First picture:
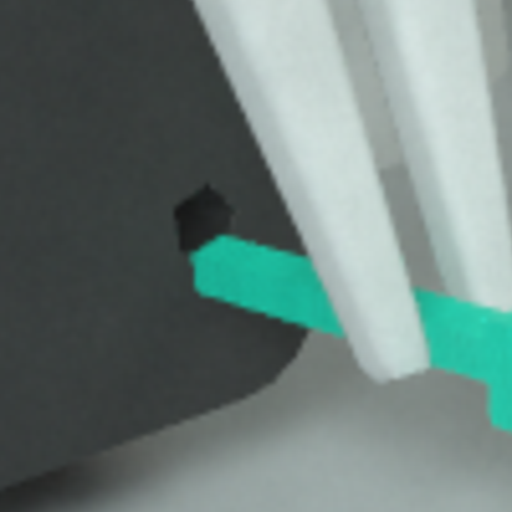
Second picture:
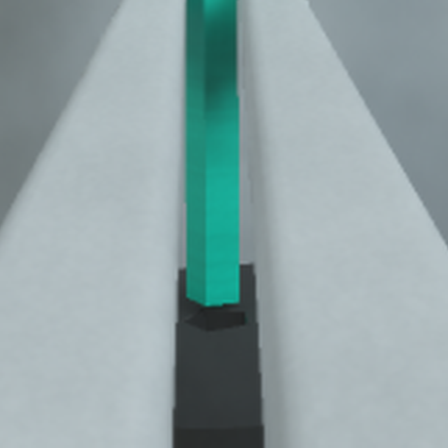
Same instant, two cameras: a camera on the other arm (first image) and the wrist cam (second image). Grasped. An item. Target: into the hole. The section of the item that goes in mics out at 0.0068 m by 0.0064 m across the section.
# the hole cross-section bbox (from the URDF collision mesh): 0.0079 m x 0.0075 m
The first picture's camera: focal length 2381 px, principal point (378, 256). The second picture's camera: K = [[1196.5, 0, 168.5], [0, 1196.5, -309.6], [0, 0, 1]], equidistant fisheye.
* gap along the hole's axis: 1.2 mm
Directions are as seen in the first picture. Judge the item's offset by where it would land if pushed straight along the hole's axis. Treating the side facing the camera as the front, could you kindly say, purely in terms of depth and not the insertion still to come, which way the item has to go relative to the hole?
Toward the front
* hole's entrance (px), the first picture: (204, 222)
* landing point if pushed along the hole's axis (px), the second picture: (215, 305)
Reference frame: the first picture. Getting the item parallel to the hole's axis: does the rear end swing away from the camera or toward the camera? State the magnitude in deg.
away, 2°
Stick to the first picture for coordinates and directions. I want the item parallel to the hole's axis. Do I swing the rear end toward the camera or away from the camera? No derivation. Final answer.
away
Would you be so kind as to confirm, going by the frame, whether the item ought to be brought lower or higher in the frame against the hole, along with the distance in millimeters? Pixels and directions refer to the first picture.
Higher, 4.4 mm
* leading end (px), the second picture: (215, 296)
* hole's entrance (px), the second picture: (217, 318)
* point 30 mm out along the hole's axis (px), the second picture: (208, 81)
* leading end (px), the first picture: (216, 267)
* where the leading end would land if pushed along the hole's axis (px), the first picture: (211, 266)
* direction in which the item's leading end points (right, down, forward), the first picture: [-0.58, -0.15, 0.80]
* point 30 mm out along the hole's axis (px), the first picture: (369, 261)
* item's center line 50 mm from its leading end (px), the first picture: (501, 350)
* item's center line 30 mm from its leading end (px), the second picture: (214, 64)
